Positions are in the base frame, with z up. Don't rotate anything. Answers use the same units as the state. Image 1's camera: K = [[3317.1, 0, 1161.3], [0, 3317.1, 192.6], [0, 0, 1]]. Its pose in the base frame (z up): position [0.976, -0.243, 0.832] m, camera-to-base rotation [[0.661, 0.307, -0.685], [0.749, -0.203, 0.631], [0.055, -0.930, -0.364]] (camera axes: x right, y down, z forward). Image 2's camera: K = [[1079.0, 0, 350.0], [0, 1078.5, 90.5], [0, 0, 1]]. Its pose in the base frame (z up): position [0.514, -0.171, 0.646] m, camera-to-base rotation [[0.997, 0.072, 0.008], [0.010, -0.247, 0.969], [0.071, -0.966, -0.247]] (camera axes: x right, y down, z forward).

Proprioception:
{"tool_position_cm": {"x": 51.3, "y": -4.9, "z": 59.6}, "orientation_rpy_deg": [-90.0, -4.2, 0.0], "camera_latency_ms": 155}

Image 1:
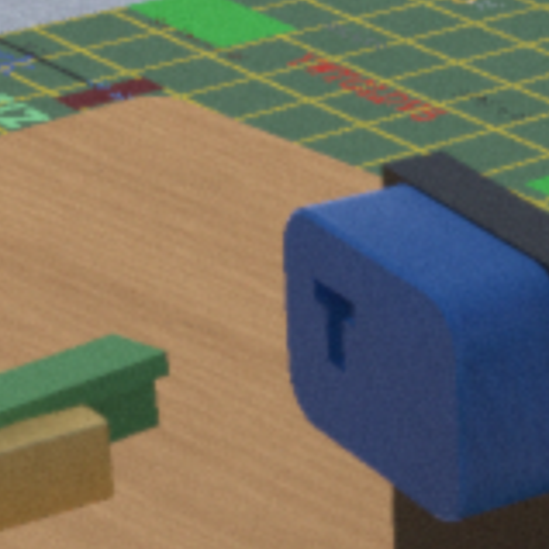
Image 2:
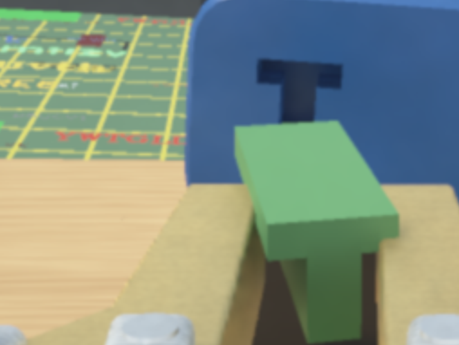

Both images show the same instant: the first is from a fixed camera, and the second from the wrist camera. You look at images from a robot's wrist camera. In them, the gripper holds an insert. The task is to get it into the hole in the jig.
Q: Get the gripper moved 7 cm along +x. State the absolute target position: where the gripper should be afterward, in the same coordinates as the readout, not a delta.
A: {"x": 58.3, "y": -4.9, "z": 59.6}
